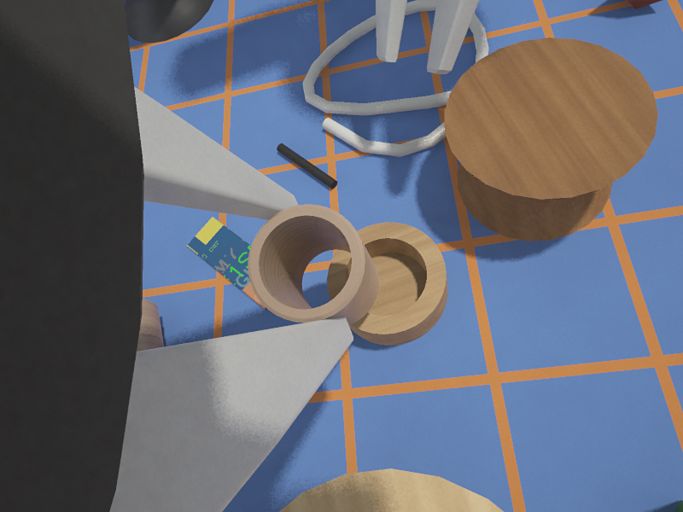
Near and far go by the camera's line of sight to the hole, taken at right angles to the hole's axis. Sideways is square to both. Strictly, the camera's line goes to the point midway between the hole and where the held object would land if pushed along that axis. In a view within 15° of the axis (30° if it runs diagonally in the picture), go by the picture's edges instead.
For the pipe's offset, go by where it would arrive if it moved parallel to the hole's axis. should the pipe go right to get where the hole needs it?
yes
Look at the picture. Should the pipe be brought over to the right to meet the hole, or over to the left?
right
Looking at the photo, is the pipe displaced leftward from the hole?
Yes
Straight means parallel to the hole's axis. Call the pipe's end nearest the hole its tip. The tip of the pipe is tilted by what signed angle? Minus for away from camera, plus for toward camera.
-15°
